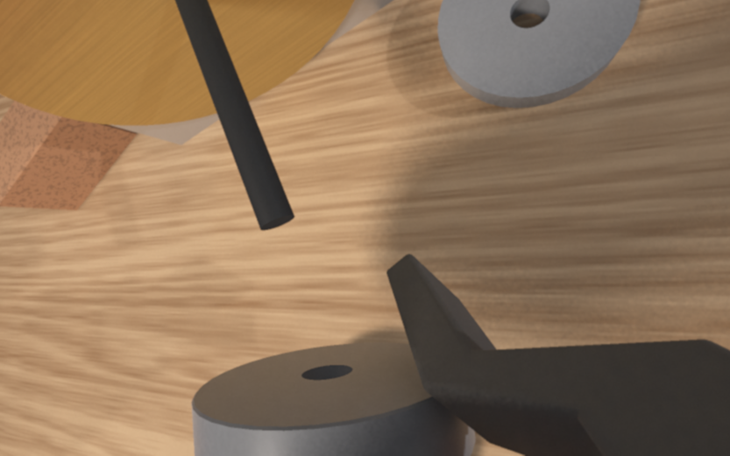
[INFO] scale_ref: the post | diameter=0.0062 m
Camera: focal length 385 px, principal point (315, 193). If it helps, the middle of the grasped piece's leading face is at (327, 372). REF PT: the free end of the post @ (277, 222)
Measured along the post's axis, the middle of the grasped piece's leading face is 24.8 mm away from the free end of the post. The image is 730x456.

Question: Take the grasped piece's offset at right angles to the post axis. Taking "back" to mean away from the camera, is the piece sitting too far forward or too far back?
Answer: too far back
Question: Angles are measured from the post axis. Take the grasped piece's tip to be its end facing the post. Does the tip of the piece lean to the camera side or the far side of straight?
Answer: It leans to the camera side, by 6°.
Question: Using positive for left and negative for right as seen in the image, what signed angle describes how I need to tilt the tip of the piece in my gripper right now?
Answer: 15°
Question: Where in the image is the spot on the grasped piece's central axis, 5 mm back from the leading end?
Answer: (331, 406)
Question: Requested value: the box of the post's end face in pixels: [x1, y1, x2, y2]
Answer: [260, 215, 294, 230]
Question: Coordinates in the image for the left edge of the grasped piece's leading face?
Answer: (195, 391)
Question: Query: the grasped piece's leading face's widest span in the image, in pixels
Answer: 273 px
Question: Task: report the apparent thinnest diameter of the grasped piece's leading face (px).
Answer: 78 px
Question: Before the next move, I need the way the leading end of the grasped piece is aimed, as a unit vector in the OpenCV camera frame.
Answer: [-0.12, -0.98, 0.19]
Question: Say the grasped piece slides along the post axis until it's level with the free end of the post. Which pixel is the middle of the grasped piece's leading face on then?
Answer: (271, 227)
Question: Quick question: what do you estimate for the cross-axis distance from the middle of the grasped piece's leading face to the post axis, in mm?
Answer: 1.8 mm
